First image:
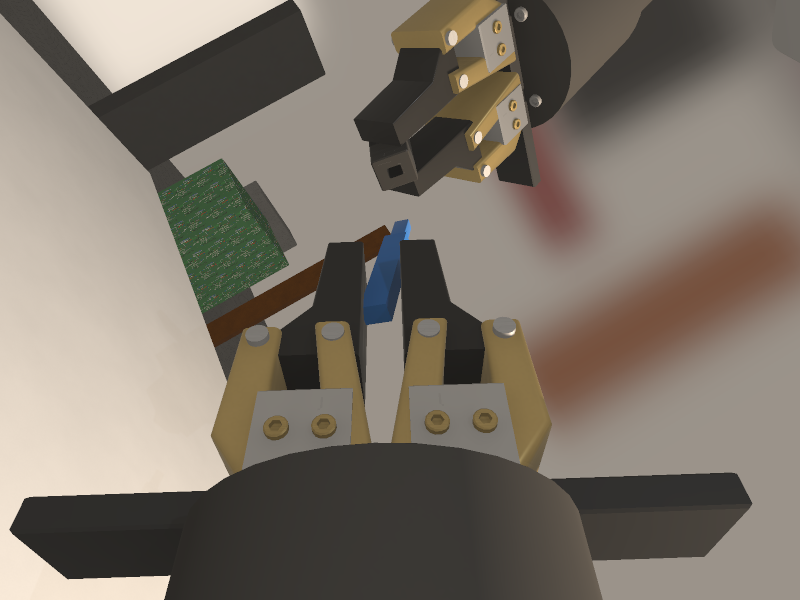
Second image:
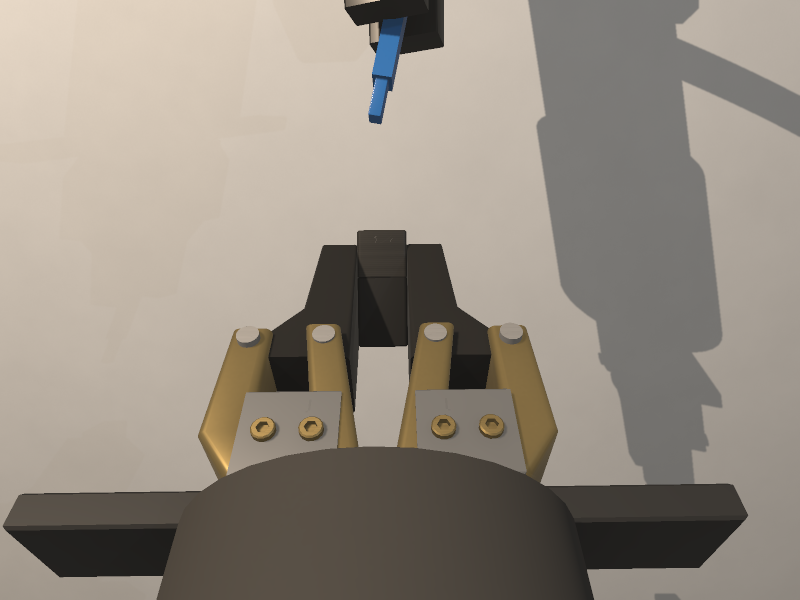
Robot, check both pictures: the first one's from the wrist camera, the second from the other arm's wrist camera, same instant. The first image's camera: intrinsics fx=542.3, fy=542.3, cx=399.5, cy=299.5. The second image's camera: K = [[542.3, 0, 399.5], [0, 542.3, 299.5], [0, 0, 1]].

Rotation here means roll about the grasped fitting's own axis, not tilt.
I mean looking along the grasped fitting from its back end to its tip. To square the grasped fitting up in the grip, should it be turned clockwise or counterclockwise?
clockwise

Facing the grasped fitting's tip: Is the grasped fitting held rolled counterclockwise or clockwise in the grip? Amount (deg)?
clockwise, 15 degrees

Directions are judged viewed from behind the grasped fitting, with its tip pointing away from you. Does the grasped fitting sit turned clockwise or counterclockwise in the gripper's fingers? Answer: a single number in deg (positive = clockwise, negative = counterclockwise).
-15

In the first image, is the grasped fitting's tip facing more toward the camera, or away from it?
away

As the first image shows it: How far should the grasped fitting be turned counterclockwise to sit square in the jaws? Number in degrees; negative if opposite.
-15
